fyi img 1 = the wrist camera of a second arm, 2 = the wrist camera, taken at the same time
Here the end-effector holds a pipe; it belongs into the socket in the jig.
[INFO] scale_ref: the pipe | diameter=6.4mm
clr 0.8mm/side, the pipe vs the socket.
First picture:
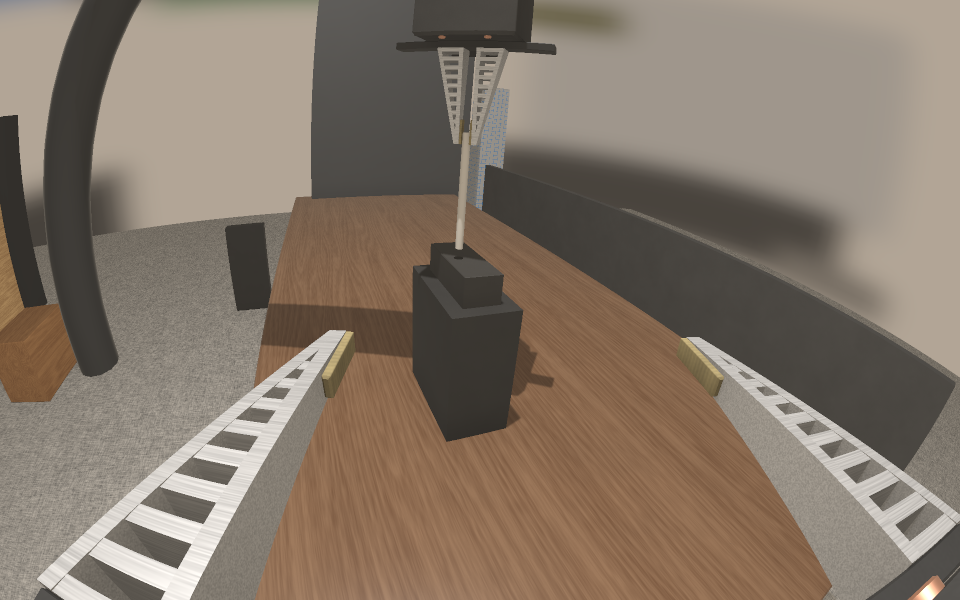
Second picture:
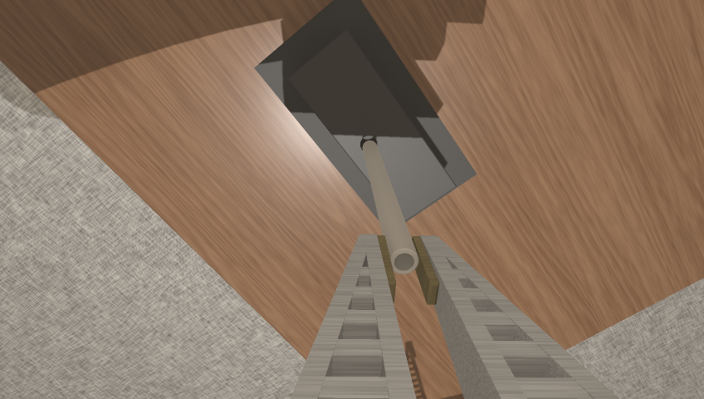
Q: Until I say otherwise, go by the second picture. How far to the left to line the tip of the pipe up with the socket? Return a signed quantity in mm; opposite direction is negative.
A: -0.2

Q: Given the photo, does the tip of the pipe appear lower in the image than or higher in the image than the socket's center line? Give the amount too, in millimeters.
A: higher, 0.7 mm
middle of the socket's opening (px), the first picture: (458, 257)
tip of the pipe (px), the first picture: (459, 248)
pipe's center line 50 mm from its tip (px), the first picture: (463, 188)
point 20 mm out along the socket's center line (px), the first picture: (459, 234)
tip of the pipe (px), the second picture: (369, 147)
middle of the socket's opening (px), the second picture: (368, 144)
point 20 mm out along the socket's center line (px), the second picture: (372, 156)
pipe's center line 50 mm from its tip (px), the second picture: (382, 188)
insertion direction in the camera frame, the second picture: [-0.03, -0.38, 0.92]
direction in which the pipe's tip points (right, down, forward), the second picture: [-0.03, -0.38, 0.92]
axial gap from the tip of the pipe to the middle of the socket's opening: 8.2 mm
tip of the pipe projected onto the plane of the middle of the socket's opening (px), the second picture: (368, 142)
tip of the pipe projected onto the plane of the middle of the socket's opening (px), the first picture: (458, 257)
